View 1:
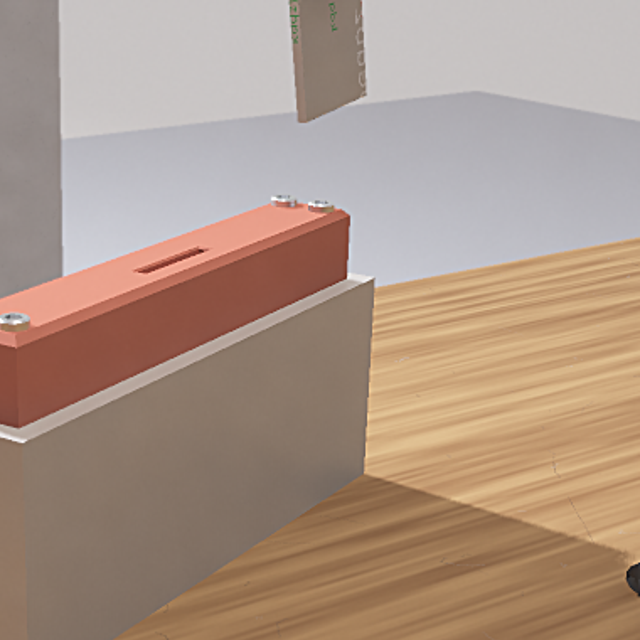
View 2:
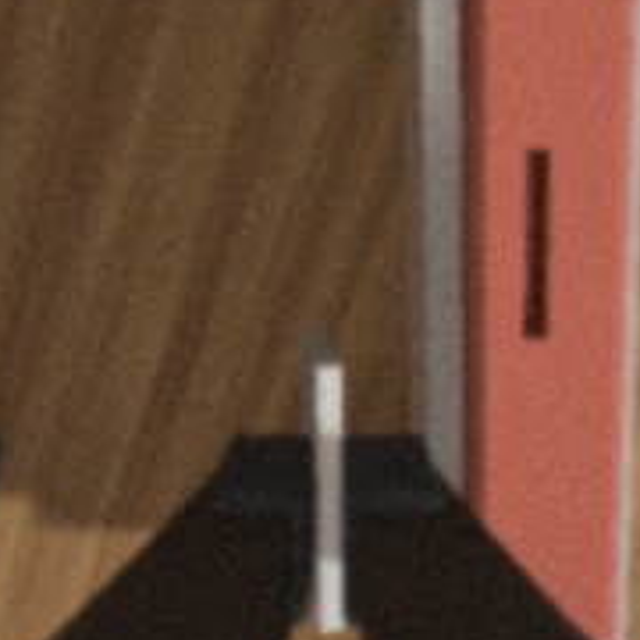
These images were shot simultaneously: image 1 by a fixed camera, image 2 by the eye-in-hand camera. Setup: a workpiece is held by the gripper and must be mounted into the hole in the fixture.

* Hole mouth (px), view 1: [173, 259]
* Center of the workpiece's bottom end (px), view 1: [333, 108]
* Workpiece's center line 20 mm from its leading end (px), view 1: [326, 9]
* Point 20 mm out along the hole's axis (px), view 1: [174, 167]
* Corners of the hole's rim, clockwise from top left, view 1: [134, 271], [199, 246], [210, 248], [145, 273]
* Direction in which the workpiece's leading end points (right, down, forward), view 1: [0.12, 0.92, 0.38]
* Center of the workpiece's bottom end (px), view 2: [311, 431]
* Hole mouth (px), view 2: [535, 246]
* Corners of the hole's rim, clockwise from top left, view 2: [525, 149], [547, 148], [545, 338], [523, 339]
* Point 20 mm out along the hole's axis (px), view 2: [560, 273]
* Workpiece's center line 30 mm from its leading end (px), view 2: [328, 497]
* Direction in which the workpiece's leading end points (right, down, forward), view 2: [-0.08, -0.22, 0.97]
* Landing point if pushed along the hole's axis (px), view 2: [315, 359]
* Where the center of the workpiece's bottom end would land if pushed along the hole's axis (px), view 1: [326, 266]
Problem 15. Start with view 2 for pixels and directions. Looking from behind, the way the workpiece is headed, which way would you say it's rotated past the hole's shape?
Clockwise.
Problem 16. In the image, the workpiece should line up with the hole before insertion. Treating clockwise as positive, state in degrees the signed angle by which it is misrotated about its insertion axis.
+2°
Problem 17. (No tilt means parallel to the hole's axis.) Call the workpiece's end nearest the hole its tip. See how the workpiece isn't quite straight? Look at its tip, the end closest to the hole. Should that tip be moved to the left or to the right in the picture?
Right
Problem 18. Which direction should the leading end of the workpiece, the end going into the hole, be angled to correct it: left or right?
right
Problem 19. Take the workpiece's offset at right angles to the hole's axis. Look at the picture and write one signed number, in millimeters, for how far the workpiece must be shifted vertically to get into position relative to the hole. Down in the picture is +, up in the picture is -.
-15.1 mm
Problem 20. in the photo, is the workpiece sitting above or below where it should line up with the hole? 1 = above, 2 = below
2
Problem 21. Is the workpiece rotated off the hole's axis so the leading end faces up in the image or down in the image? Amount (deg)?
Down, 6 deg
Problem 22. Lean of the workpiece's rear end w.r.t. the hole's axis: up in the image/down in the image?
Up
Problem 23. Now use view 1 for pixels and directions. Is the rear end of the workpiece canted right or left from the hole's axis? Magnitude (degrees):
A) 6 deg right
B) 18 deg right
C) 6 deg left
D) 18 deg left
C
